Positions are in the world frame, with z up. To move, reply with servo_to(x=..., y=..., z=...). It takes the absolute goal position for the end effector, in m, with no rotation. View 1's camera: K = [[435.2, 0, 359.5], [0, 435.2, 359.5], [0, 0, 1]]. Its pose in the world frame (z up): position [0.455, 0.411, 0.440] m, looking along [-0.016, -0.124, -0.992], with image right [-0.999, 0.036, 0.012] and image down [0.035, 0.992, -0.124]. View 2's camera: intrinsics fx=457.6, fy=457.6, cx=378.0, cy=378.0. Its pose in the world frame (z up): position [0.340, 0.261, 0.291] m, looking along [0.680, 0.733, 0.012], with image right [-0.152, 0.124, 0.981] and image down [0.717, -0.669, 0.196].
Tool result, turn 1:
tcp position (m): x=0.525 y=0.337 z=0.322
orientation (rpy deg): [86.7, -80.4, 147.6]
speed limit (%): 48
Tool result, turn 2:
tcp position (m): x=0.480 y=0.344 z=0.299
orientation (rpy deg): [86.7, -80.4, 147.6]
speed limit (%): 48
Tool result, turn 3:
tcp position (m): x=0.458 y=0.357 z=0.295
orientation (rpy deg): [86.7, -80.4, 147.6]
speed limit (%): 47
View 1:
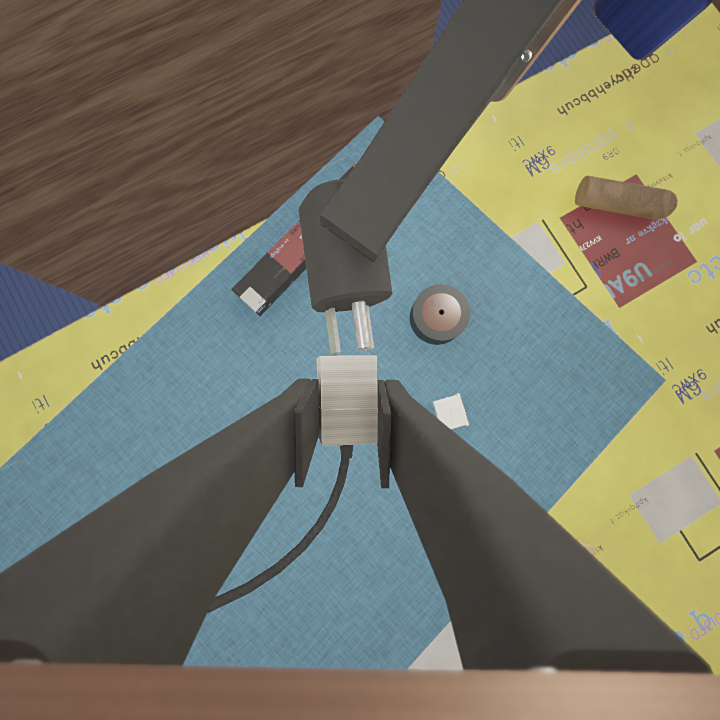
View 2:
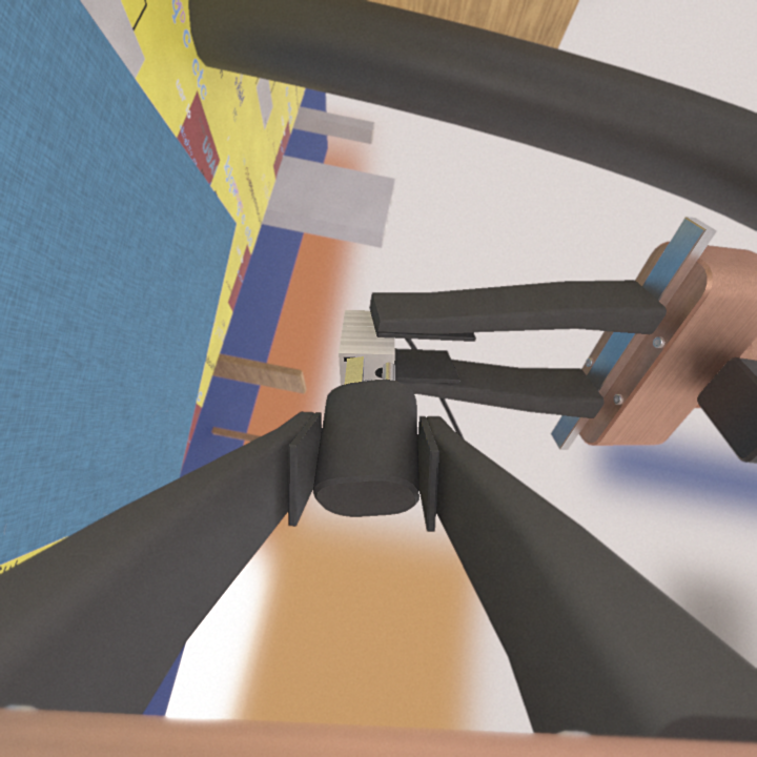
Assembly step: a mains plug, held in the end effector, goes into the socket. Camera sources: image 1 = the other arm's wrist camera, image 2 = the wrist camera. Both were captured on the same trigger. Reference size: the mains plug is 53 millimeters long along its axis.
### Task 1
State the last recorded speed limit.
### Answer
47%

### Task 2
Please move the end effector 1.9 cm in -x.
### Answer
servo_to(x=0.439, y=0.357, z=0.295)

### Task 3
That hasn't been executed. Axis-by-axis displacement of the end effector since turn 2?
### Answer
x=-0.022 y=0.013 z=-0.004
